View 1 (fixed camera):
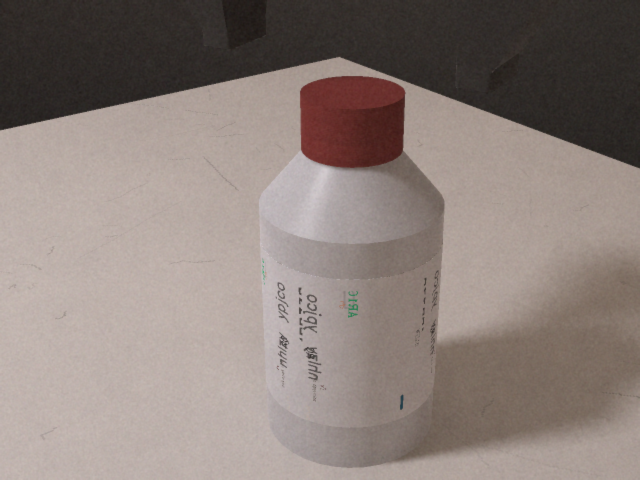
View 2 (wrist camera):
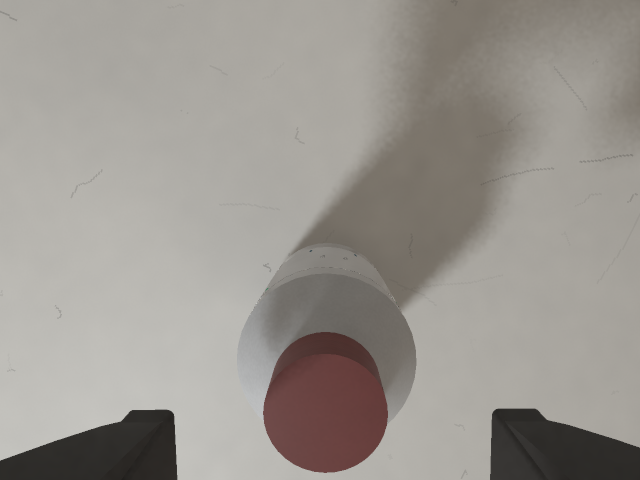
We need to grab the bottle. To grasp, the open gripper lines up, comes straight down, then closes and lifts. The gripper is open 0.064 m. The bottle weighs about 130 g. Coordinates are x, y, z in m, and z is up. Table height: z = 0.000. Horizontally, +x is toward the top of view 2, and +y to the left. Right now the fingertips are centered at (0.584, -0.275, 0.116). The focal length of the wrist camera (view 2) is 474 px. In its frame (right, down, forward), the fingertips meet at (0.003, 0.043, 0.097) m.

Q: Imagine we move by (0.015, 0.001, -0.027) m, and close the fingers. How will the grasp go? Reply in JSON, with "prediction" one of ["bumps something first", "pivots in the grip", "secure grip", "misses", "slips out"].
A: {"prediction": "secure grip"}
